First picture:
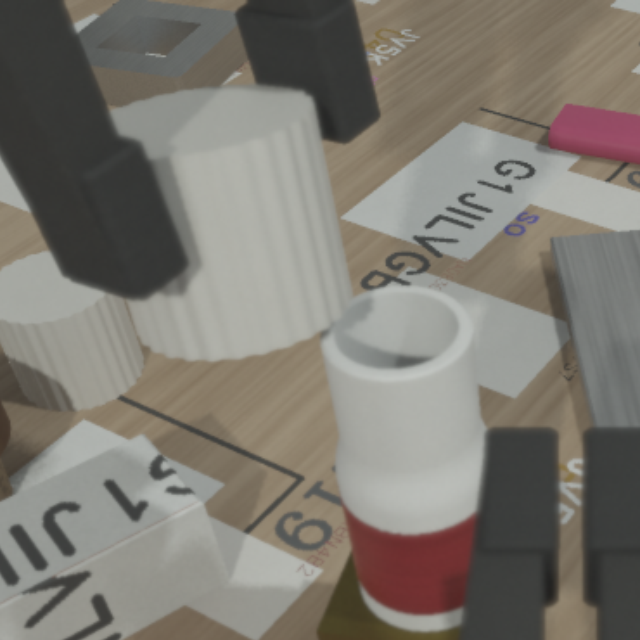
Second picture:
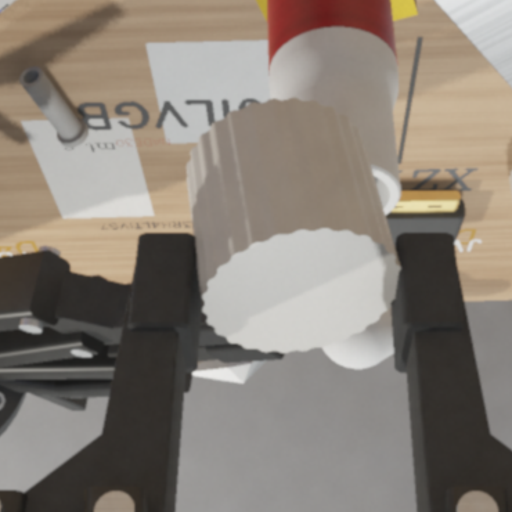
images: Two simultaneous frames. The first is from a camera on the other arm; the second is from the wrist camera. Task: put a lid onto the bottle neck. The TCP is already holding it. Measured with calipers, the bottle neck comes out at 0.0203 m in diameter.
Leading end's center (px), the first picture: [246, 309]
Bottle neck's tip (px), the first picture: [396, 329]
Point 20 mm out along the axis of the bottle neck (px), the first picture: [377, 196]
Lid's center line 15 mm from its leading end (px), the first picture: [216, 197]
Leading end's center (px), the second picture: [276, 168]
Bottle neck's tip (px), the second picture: [341, 198]
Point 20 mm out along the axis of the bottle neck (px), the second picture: [347, 303]
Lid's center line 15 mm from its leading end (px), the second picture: [292, 243]
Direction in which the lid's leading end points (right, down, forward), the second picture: [-0.16, -0.80, 0.58]
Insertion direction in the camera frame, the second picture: [-0.03, -0.89, 0.45]
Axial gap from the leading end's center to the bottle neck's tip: 4.4 mm
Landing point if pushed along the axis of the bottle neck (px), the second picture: [276, 144]
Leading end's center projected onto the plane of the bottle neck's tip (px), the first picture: [253, 337]
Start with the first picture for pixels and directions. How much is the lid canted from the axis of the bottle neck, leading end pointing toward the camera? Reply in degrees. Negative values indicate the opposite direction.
12
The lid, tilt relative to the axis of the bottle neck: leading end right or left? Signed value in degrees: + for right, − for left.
1
